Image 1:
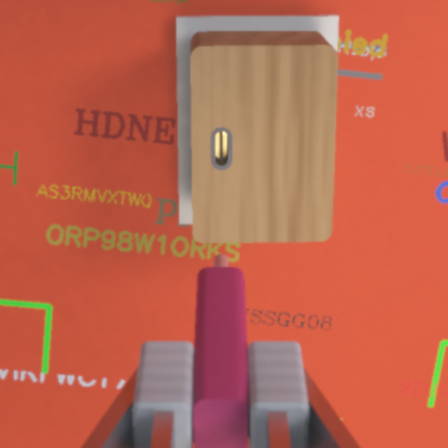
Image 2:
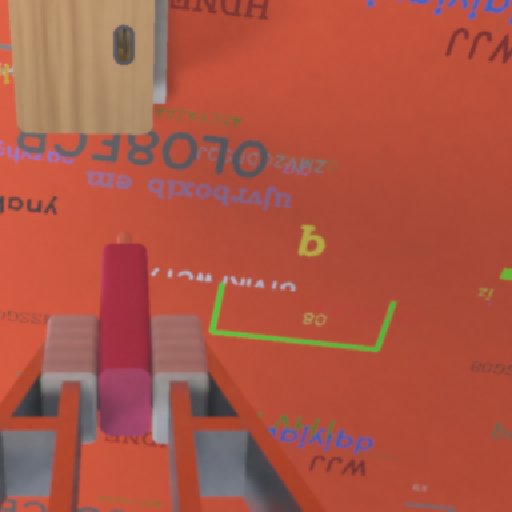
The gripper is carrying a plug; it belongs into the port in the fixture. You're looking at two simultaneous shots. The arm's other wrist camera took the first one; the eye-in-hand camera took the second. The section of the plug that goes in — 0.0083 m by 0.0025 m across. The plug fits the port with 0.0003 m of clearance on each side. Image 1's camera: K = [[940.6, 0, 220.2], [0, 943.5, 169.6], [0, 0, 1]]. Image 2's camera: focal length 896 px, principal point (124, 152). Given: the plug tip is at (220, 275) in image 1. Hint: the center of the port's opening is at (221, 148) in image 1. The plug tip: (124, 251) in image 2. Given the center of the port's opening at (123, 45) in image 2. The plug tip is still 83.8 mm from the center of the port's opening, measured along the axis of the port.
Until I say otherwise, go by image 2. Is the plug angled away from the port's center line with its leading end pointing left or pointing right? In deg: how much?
1 deg left
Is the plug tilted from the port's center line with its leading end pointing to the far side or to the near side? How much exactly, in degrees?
7 deg to the far side
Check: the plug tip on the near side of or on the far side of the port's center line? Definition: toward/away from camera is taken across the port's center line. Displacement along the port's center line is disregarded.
far side
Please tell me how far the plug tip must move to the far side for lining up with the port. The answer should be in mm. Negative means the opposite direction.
-1.0
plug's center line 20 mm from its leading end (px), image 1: (220, 345)
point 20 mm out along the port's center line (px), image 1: (224, 171)
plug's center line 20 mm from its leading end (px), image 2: (124, 317)
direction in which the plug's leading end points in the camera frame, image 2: [0.00, -0.40, 0.92]
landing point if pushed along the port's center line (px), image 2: (135, 49)
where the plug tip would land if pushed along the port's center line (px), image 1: (210, 144)
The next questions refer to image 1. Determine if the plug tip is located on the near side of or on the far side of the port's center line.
near side
